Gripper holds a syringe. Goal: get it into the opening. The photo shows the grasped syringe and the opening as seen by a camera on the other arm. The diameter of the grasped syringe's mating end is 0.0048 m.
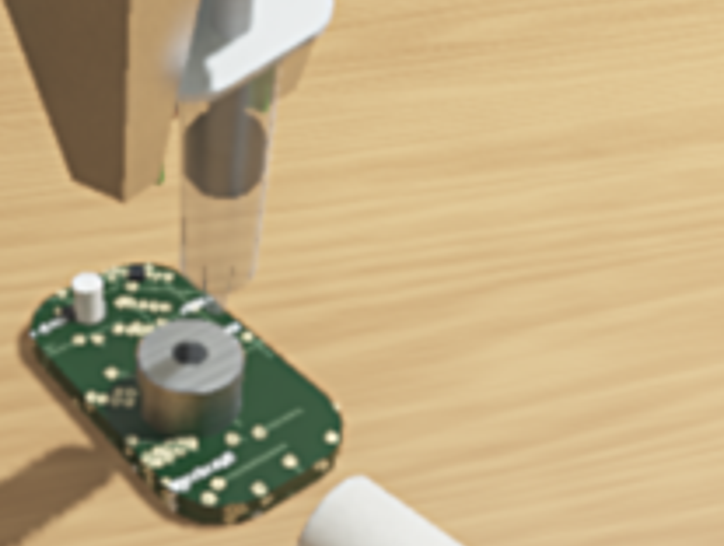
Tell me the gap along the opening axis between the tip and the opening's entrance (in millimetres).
12.6 mm
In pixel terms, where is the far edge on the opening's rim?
x=190, y=340
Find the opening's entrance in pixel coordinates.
x=190, y=353
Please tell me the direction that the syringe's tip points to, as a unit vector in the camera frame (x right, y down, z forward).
[0.04, 0.51, 0.86]
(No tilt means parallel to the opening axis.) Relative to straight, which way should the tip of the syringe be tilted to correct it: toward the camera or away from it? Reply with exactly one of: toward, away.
toward
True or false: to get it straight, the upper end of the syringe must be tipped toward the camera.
False
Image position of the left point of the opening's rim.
x=171, y=352
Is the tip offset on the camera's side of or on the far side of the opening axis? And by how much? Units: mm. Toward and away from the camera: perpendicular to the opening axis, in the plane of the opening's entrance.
camera's side, 1.3 mm
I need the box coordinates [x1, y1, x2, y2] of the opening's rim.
[171, 340, 209, 366]
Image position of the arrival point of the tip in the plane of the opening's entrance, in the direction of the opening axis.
x=213, y=359
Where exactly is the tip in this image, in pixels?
x=215, y=303
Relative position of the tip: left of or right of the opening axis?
right
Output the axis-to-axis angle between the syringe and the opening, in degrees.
22°
